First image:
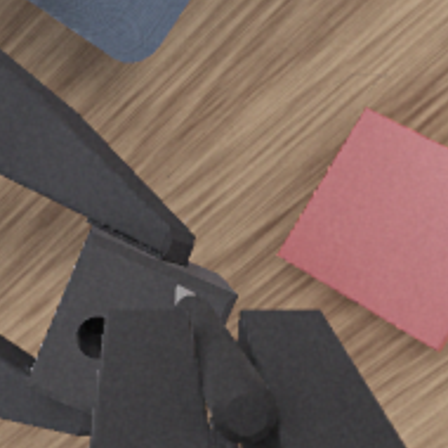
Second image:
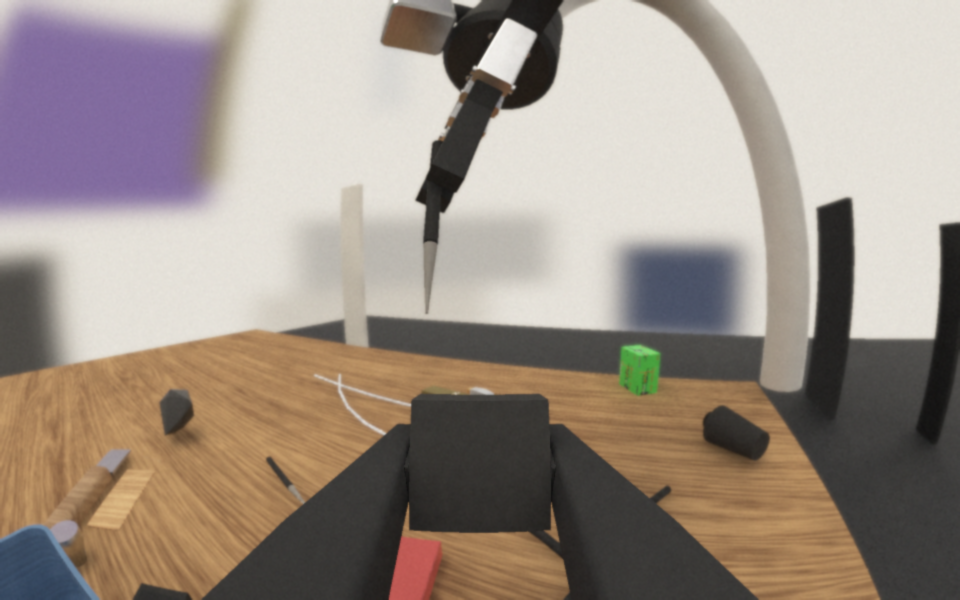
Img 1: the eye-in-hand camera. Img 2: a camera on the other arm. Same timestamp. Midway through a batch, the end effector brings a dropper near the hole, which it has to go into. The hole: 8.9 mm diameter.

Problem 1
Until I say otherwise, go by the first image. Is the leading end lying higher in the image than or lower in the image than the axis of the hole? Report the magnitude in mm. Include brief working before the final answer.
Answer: Leading end at [179, 288], hole at [97, 337]
Gap along the axis ≈ 28.3 mm
Pushed straight in, it lands at [169, 268]
Its miss has a component of 69.4 px up in the image
Scale that way ≈ 4.85 px/mm
Offset = 69.4 / 4.85 = 14.3 mm
So: higher, 14.3 mm

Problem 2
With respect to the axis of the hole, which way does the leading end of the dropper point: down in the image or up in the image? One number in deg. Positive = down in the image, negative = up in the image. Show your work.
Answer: Leading end at [179, 288]
50 mm back along its center line: [210, 347]
If it were straight, that would be at [210, 350]
The difference has a component of 2.9 px up in the image
At about 8.55 px/mm, that's 2.9 / 8.55 = 0.3 mm
Its tail end leans asin(0.3 / 50) = 0° that way
So: 0
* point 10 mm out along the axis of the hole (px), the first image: [96, 348]
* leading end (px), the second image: [426, 313]
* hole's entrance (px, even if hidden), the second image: [485, 398]
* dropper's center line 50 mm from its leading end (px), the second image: [434, 191]
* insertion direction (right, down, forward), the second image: [0.00, 0.92, -0.38]
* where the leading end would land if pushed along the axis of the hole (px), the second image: [423, 400]
